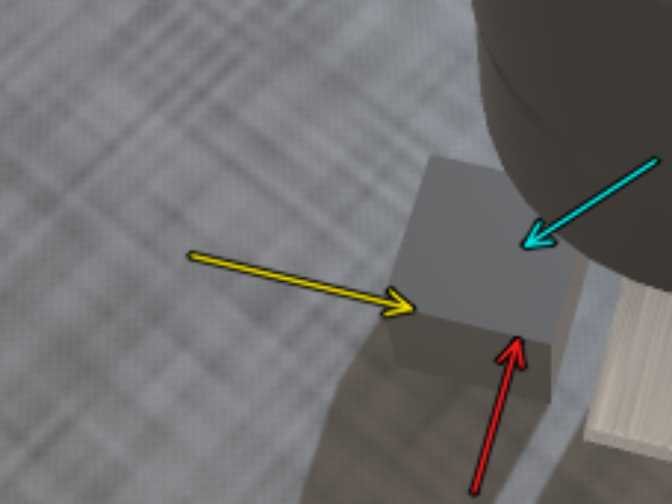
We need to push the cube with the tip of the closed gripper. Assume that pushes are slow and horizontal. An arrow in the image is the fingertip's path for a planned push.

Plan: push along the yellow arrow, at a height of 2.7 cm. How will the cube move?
It slides, and turns counterclockwise by about 10° (seen from above).

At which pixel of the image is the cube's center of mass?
(491, 282)

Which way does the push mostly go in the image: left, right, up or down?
right
